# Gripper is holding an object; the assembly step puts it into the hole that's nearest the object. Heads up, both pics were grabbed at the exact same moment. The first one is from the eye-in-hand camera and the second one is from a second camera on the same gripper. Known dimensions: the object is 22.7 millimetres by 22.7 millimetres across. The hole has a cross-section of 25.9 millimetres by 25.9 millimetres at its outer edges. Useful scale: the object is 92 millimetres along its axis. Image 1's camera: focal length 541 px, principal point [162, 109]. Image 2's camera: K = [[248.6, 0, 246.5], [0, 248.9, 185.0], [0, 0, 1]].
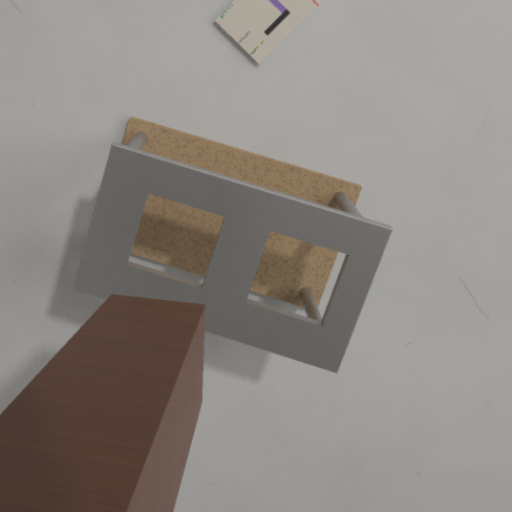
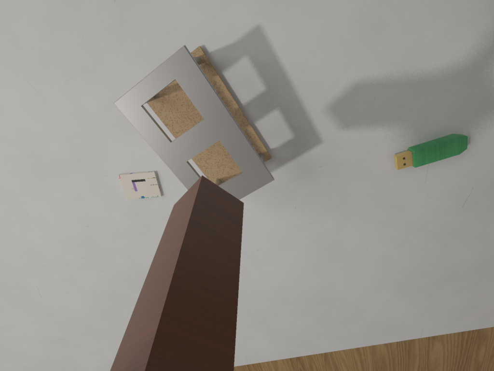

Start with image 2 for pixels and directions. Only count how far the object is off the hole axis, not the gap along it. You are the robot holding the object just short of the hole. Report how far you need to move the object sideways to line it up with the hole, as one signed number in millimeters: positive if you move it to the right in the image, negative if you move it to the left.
-3 mm

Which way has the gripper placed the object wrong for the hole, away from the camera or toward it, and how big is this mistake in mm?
Toward the camera, 5 mm.

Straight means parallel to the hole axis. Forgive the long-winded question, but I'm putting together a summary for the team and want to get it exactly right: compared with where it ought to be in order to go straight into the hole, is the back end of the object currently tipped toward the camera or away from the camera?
Away

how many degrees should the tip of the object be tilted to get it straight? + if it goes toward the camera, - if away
-11°

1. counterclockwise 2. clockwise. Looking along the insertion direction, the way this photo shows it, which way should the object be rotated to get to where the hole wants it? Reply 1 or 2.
2

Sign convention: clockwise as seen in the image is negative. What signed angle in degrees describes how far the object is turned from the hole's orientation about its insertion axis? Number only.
15

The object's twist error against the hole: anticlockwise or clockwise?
The twist error is anticlockwise.
